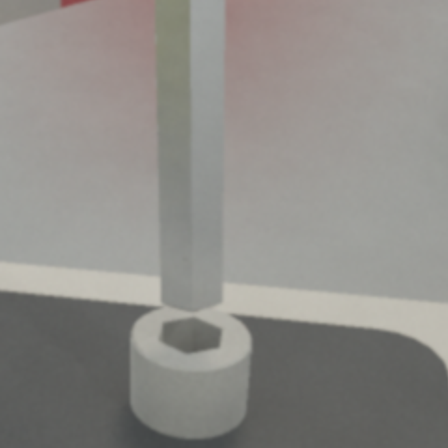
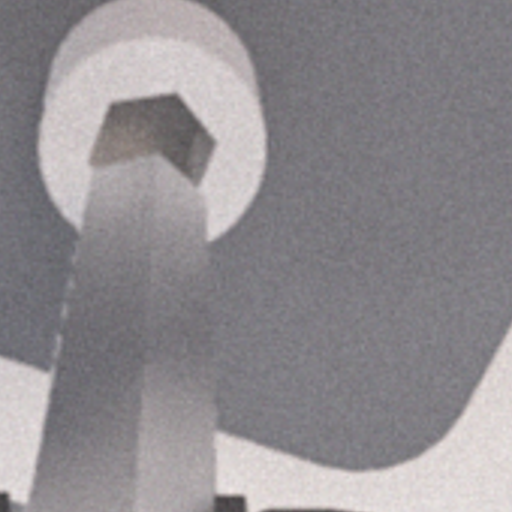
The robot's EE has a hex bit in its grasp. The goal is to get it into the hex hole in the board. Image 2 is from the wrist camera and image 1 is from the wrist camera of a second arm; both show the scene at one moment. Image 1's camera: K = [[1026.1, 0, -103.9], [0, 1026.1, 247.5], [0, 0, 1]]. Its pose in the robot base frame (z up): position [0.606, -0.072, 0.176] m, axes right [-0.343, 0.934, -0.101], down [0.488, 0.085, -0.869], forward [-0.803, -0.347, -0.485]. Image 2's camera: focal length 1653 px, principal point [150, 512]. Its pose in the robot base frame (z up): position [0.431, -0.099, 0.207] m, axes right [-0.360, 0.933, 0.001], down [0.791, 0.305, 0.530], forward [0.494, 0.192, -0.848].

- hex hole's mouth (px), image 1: [190, 334]
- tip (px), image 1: [191, 298]
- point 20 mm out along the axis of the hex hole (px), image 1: [195, 218]
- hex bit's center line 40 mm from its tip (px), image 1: [188, 26]
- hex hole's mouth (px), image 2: [152, 152]
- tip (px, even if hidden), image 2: [142, 214]
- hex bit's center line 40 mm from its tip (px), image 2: [123, 436]
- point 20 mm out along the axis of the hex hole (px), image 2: [152, 255]
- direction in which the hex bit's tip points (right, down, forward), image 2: [0.02, -0.45, 0.89]
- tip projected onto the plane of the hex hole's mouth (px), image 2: [142, 176]
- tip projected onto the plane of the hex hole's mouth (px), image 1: [189, 342]

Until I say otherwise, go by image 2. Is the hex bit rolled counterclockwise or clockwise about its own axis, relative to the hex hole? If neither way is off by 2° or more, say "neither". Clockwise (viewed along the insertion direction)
counterclockwise

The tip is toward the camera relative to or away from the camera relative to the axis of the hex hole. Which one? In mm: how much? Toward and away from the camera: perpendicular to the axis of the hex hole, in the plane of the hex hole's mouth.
away, 1.9 mm

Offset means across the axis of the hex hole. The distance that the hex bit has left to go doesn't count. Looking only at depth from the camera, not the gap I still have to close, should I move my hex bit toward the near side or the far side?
Toward the near side.

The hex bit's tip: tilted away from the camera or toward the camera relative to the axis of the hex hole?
away

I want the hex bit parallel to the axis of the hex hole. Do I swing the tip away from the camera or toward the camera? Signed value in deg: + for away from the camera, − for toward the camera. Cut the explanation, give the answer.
-5

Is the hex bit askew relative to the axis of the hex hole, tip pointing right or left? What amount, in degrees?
right, 1°
